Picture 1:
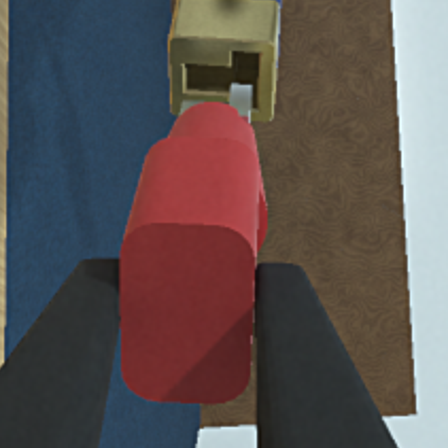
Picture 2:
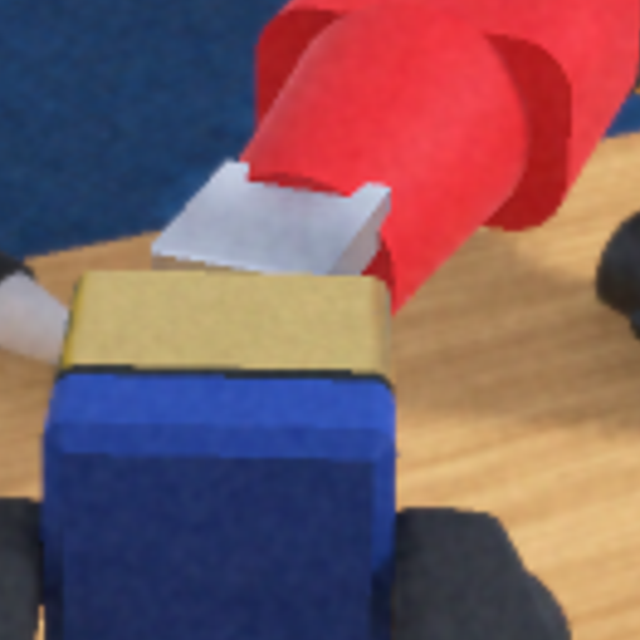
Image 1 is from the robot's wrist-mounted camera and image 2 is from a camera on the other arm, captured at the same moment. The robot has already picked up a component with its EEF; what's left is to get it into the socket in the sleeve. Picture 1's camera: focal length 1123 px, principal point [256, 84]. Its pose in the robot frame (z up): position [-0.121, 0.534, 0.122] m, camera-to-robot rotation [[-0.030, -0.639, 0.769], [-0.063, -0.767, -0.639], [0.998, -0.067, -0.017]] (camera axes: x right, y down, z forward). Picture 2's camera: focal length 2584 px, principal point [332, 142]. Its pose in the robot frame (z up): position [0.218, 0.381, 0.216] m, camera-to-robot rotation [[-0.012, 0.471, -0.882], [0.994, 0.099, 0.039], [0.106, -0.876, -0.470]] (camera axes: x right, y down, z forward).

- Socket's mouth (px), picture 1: [221, 81]
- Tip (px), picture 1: [216, 114]
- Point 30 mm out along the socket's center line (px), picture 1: [206, 181]
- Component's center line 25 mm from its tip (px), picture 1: [208, 167]
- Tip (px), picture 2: [234, 345]
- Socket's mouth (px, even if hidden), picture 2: [231, 411]
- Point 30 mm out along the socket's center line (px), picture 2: [244, 238]
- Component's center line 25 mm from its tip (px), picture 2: [339, 210]
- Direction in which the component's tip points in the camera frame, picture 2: [-0.32, 0.39, -0.86]
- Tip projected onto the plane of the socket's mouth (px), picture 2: [229, 411]
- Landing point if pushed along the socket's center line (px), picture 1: [221, 81]
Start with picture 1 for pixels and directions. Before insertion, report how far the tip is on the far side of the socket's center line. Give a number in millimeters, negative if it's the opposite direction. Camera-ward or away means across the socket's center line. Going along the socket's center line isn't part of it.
+0.2
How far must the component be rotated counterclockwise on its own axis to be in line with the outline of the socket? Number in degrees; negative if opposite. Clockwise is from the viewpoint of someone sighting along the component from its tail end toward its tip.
0
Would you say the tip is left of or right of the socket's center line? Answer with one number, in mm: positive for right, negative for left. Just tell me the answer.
0.0
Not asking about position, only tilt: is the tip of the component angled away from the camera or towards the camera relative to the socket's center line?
Away
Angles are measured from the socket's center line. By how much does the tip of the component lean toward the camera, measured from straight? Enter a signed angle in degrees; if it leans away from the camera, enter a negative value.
-19°
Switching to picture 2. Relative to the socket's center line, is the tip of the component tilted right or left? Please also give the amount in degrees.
18° left
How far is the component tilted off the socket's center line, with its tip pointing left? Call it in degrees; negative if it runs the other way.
+18
